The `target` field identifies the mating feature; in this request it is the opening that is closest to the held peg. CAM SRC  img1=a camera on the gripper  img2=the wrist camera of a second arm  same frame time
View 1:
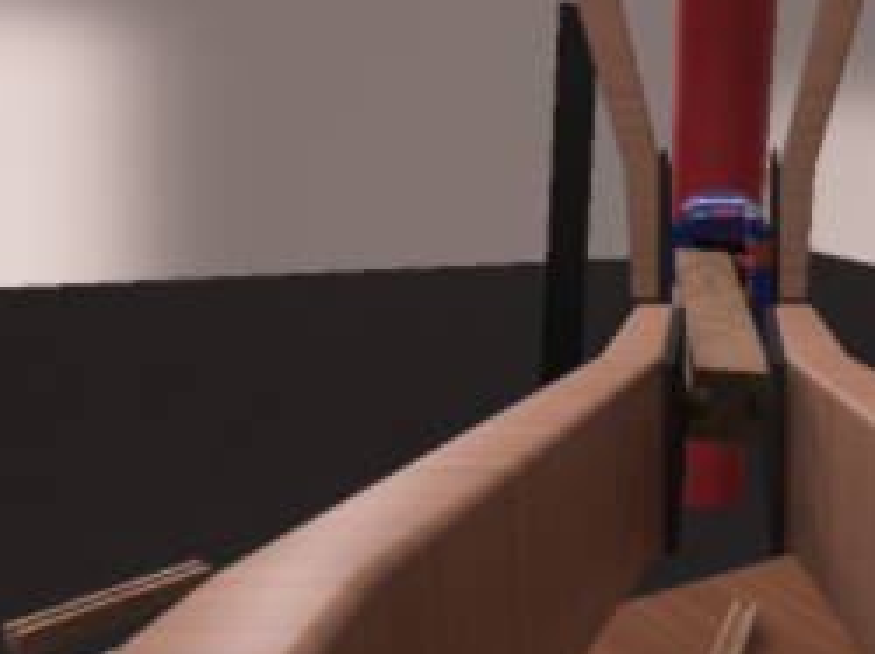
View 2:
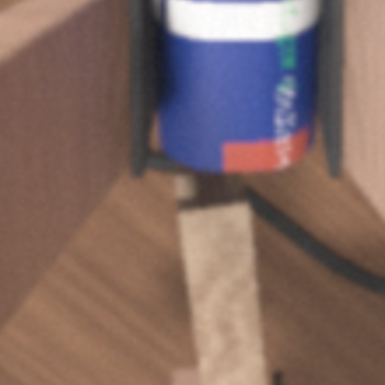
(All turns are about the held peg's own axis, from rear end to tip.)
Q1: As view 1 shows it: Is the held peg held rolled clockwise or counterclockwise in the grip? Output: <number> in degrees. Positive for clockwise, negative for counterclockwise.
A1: 6
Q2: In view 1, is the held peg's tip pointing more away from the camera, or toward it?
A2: away
